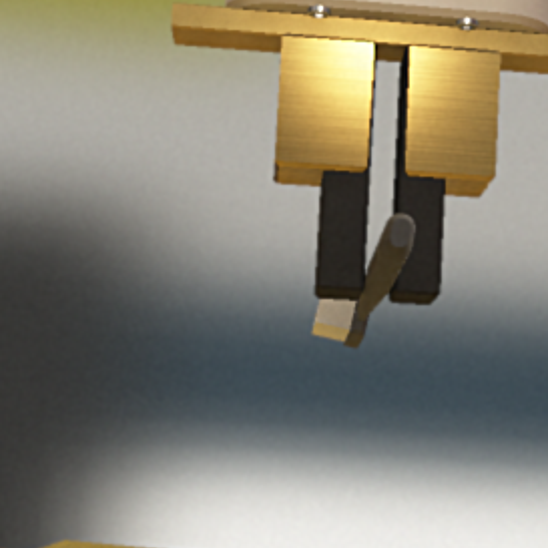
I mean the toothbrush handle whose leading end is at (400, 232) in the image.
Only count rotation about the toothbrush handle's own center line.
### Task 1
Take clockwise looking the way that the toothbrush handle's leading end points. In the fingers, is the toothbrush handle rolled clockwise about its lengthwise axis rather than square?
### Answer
no

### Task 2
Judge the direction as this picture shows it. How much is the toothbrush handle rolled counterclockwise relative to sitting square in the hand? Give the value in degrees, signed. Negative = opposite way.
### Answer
-10
